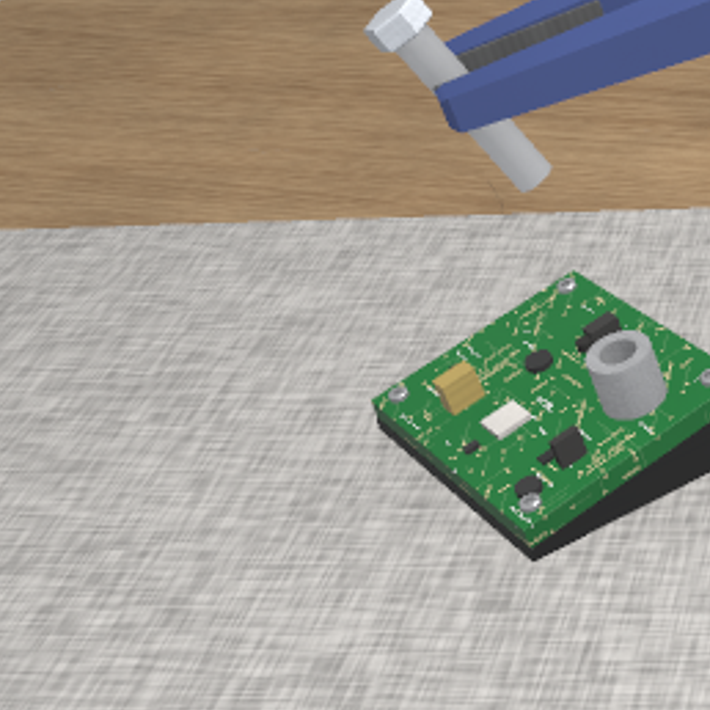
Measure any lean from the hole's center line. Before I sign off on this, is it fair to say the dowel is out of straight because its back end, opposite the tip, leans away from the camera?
Yes
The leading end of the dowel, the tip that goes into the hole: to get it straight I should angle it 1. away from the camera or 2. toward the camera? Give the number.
1
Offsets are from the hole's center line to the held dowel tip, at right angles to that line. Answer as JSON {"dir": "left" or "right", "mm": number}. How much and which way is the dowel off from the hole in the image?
{"dir": "left", "mm": 3}
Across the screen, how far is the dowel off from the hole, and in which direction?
3 mm to the left
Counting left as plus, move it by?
-3 mm
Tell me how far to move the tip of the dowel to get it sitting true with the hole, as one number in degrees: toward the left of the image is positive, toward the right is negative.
19.7°
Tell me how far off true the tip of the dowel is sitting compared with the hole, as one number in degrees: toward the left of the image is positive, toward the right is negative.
-19.7°
